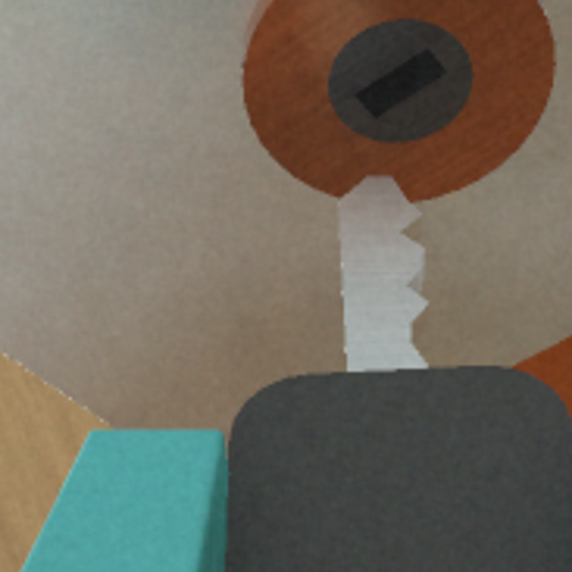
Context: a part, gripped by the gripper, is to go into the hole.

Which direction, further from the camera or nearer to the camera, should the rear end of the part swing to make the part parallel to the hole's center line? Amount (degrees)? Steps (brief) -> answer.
Tip at x=379, y=188
30 mm back along its center line: x=403, y=460
If it were straight, that would be at x=422, y=451
The difference has a component of 5.9 px further from the camera
At about 8.36 px/mm, that's 5.9 / 8.36 = 0.7 mm
Its rear end leans asin(0.7 / 30) = 1° that way, so its tip points nearer to the camera
So: Nearer, 1°

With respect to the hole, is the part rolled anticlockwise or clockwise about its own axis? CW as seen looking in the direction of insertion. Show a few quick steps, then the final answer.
Across its tip, its midline runs from x=366, y=188 to x=391, y=187
Matched to the hole, that would run from x=368, y=194 to x=389, y=182
So it's rolled about 34° clockwise
So: Clockwise

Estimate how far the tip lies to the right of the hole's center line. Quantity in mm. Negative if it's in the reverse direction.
-3.6

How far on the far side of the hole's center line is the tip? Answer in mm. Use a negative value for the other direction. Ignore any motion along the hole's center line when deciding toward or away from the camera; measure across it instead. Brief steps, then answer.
Tip at x=379, y=188, hole at x=400, y=83
Gap along the axis ≈ 9.0 mm
Pushed straight in, it lands at x=369, y=127
Its miss has a component of 37.3 px further from the camera
Scale that way ≈ 8.83 px/mm
Offset = 37.3 / 8.83 = 4.2 mm
So: 4.2
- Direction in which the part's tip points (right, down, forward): [-0.07, -0.75, 0.66]
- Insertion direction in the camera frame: [-0.12, -0.73, 0.68]
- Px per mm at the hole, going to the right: 10.9
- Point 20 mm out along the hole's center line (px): x=429, y=227
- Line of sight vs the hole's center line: 35°
